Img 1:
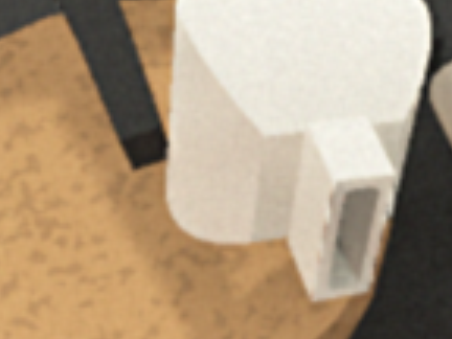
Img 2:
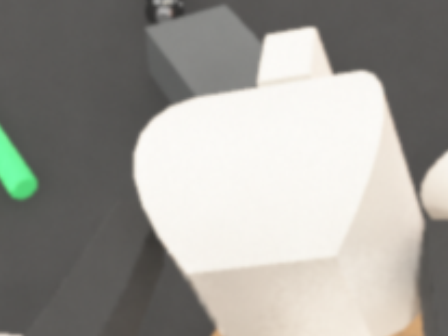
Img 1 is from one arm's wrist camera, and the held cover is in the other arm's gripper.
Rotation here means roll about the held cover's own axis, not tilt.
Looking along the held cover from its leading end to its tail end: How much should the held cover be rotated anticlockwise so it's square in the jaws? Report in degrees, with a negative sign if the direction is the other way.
17
